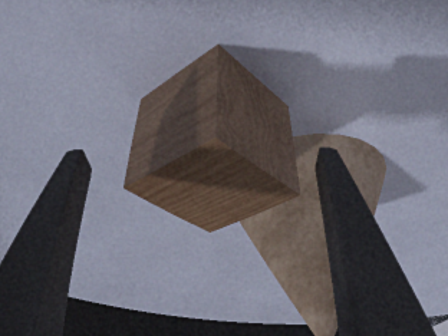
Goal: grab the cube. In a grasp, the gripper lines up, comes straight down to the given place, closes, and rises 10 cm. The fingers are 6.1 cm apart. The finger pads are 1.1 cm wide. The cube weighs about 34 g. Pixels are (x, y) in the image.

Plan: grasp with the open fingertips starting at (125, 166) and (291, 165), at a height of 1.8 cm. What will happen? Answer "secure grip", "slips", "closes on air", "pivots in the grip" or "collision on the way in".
slips
